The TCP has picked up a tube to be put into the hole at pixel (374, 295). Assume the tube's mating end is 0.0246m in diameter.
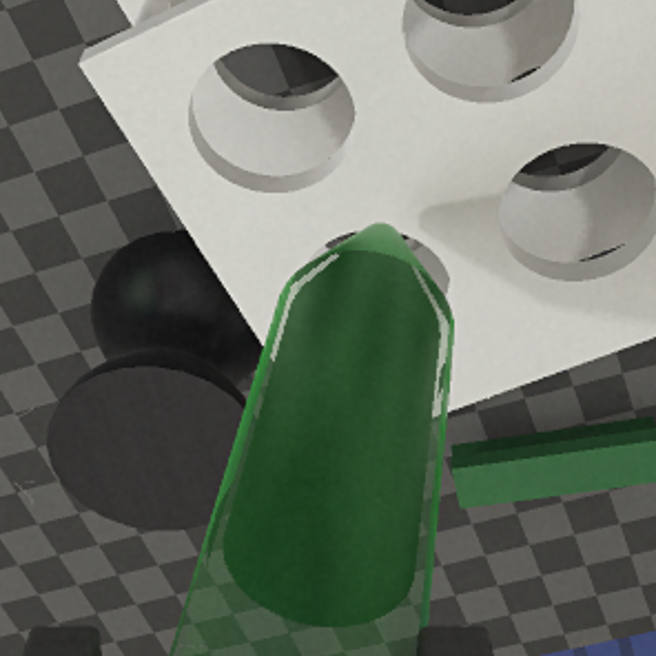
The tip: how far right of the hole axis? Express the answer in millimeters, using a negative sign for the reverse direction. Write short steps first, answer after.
Tip at (381,240), hole at (374,295)
Gap along the axis ≈ 8.1 mm
Pushed straight in, it lands at (380,212)
Its miss has a component of 7.8 px right
Scale that way ≈ 6.24 px/mm
Offset = 7.8 / 6.24 = 1.2 mm
Final answer: 1.2

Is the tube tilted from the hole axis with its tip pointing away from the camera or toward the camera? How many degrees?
0°

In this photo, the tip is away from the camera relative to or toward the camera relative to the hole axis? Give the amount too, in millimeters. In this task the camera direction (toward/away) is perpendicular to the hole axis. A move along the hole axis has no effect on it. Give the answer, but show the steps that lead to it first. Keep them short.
Tip at (381,240), hole at (374,295)
Gap along the axis ≈ 8.1 mm
Pushed straight in, it lands at (380,212)
Its miss has a component of 83.1 px toward the camera
Scale that way ≈ 5.21 px/mm
Offset = 83.1 / 5.21 = 16.0 mm
Final answer: Toward, 16.0 mm
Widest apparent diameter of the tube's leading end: 41 px
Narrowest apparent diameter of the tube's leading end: 34 px
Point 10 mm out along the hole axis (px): (374,332)
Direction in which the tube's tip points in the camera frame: [0.15, -0.50, 0.85]
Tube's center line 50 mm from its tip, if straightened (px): (386,470)
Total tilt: 7°
